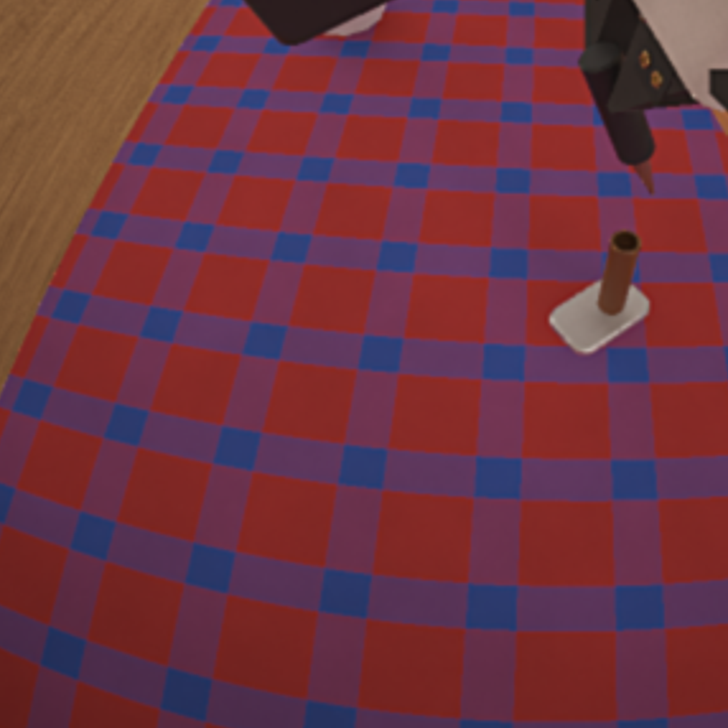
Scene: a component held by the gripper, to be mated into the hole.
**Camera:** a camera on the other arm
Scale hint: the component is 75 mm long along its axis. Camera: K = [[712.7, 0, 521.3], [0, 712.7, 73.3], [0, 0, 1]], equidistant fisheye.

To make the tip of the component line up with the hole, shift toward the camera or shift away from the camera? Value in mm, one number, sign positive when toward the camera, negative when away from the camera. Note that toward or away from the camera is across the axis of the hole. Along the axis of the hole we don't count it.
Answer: +16
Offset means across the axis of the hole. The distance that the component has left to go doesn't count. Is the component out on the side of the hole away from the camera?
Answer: Yes
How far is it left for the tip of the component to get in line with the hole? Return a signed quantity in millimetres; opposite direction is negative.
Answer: +6
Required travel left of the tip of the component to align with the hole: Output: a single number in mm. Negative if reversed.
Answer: +6
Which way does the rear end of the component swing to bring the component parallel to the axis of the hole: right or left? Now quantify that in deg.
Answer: 22° right
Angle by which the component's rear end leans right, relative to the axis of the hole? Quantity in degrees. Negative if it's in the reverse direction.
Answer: -22
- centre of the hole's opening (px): [626, 241]
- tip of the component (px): [652, 193]
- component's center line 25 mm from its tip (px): [637, 152]
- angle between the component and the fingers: 35°
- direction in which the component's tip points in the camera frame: [0.36, 0.73, 0.58]
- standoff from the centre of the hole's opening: 14 mm
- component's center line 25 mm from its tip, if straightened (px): [663, 150]
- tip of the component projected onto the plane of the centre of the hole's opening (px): [647, 216]
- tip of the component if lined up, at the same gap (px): [631, 219]
